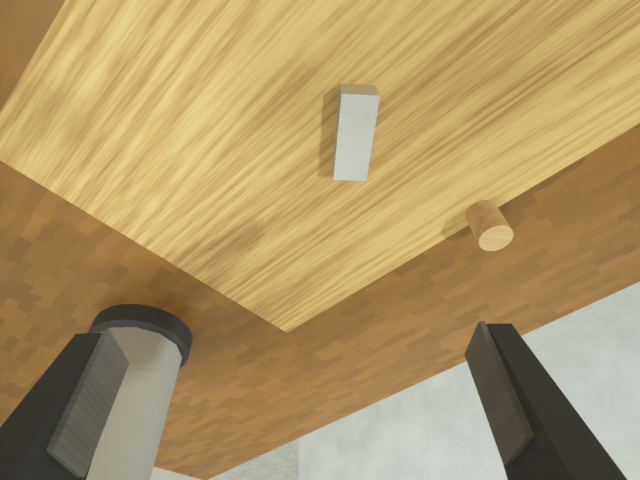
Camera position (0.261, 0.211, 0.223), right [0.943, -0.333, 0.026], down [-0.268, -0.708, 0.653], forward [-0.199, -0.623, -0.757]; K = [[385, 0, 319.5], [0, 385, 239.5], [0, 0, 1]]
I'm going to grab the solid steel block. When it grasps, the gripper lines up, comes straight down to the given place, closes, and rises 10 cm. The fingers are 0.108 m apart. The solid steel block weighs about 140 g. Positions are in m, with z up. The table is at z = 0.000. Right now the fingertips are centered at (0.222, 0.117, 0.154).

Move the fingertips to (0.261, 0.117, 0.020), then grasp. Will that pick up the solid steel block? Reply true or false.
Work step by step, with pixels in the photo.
Open fingertips: (268, 121) and (464, 118)
Their height above the table: 0.020 m
Way in: clear.
Between the pads: nothing. They close 0.004 m short of it.
Answer: false

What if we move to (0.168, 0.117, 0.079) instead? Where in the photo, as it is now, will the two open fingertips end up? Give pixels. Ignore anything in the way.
(83, 236) and (308, 231)

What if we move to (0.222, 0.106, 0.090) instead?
(188, 236) and (427, 232)

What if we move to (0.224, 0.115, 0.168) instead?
(111, 394) and (493, 384)

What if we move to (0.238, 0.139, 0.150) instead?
(119, 278) and (517, 270)

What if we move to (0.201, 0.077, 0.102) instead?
(177, 308) and (400, 303)

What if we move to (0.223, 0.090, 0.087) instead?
(209, 256) and (433, 252)

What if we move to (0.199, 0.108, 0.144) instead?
(92, 351) and (399, 343)
